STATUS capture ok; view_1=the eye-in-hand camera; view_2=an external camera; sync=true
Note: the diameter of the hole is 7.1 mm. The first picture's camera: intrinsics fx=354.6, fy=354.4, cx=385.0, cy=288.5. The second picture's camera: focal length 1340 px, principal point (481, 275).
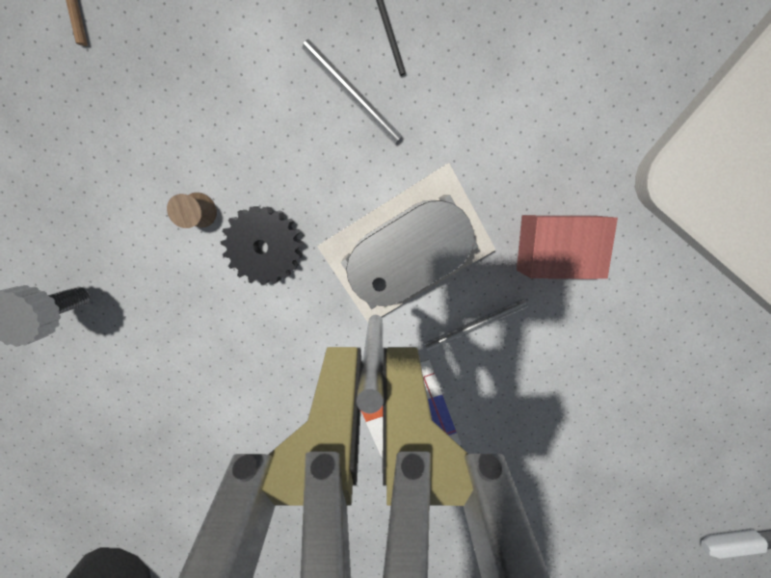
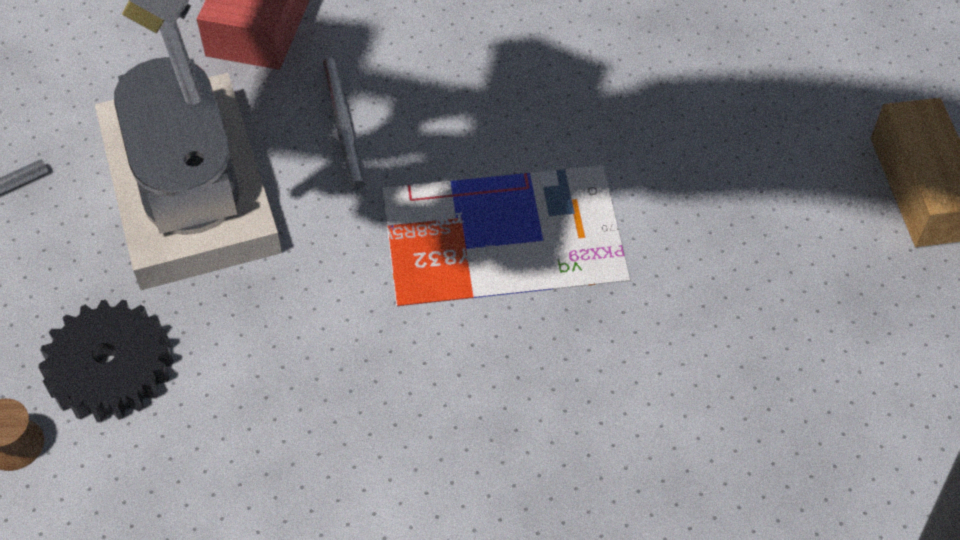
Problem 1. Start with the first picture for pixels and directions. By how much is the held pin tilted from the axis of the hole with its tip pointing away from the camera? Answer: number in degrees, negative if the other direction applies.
5
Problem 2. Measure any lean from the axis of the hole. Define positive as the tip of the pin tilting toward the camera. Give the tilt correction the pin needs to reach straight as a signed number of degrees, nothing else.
5
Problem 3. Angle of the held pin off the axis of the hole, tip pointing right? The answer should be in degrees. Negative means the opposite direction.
0
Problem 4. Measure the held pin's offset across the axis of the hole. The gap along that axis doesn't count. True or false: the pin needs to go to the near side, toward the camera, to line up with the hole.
True
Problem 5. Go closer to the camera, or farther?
Closer.
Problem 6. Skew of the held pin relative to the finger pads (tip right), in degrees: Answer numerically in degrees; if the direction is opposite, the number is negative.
0
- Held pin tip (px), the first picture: (375, 321)
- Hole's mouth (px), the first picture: (379, 284)
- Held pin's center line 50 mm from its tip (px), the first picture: (371, 373)
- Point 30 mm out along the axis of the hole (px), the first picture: (377, 302)
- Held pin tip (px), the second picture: (193, 98)
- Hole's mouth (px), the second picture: (194, 158)
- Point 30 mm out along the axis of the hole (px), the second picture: (178, 102)
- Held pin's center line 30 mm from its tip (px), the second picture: (170, 31)
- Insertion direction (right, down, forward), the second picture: [-0.01, 0.56, 0.83]
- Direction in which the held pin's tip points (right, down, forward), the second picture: [0.07, 0.58, 0.81]
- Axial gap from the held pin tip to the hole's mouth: 34.6 mm
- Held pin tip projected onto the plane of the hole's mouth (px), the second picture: (210, 164)
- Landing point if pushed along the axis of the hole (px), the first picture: (377, 297)
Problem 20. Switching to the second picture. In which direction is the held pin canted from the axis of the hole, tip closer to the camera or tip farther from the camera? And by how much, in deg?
Closer, 3°
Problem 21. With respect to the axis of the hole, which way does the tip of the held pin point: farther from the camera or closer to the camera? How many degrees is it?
Closer, 3°
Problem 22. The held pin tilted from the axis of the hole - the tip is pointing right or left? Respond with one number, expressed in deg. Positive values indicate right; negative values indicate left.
4
